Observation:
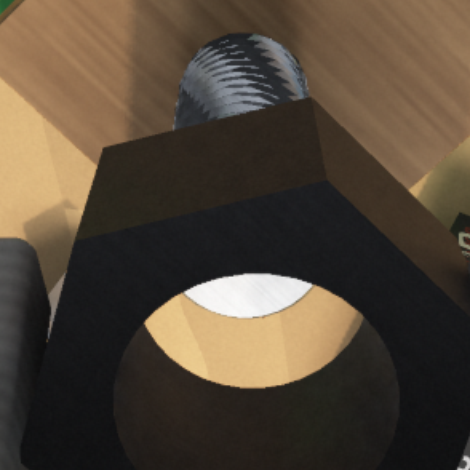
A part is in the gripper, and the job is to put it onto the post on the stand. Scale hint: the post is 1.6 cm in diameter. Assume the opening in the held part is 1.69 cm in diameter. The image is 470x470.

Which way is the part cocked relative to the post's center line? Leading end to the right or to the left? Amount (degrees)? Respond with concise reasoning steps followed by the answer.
Leading end at (253, 283)
10 mm back along its center line: (255, 367)
If it were straight, that would be at (255, 367)
The difference has a component of 0.0 px to the right
At about 16.03 px/mm, that's 0.0 / 16.03 = 0.0 mm
Its back end leans asin(0.0 / 10) = 0° that way
Final answer: 0 deg
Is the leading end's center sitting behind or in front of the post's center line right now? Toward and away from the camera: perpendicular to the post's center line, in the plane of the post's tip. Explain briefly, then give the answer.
Leading end at (253, 283), post at (245, 243)
Gap along the axis ≈ 16.9 mm
Pushed straight on, it lands at (250, 181)
Its miss has a component of 61.9 px toward the viewer
Scale that way ≈ 10.51 px/mm
Offset = 61.9 / 10.51 = 5.9 mm
Final answer: in front
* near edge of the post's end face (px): (243, 167)
